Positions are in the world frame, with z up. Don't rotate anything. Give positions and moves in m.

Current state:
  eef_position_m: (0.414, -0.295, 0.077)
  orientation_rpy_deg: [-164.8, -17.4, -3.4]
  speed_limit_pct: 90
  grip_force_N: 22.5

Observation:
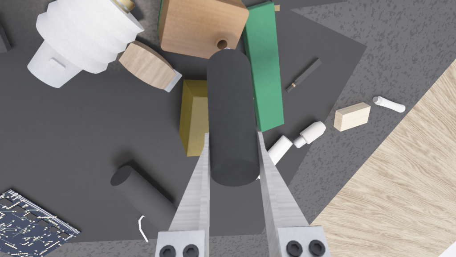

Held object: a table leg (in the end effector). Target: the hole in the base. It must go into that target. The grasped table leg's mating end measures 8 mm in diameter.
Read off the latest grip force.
22.5 N
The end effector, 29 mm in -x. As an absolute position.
(0.385, -0.295, 0.077)
